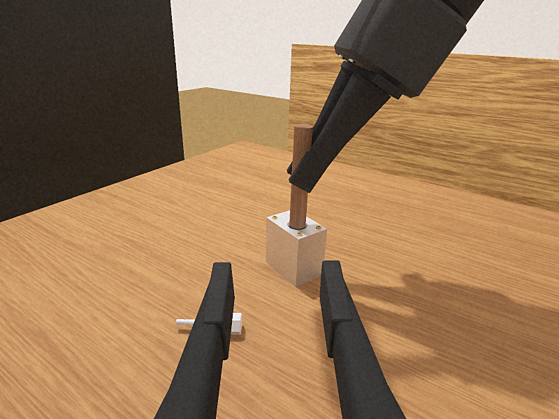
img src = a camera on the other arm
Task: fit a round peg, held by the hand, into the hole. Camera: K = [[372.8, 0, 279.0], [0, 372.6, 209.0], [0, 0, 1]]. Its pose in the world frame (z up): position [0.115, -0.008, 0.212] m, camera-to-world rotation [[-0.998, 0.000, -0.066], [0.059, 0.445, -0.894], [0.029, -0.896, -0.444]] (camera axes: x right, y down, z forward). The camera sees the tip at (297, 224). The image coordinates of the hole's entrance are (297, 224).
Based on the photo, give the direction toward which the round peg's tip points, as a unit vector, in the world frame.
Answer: [0.00, 0.00, -1.00]
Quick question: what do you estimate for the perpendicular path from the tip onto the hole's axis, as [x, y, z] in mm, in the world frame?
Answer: [0.0, -0.1, 0.0]
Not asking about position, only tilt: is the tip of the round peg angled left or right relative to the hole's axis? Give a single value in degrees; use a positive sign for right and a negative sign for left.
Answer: 0
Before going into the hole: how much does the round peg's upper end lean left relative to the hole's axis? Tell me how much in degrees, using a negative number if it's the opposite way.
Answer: 0
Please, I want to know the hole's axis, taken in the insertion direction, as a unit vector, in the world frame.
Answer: [0.00, 0.00, -1.00]
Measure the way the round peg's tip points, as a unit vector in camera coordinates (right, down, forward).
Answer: [-0.03, 0.90, 0.44]
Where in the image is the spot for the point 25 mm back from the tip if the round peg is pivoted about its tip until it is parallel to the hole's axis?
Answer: (298, 199)
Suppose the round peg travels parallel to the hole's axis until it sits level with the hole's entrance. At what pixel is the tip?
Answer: (297, 224)
